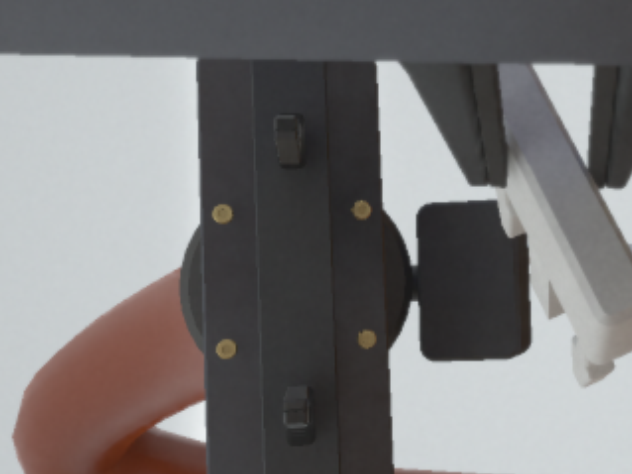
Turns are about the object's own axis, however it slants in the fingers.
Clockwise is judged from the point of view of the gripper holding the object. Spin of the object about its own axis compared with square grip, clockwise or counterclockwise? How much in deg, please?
counterclockwise, 26°
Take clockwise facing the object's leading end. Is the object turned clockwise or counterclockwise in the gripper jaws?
clockwise
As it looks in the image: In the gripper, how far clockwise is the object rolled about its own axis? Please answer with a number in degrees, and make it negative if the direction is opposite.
-26
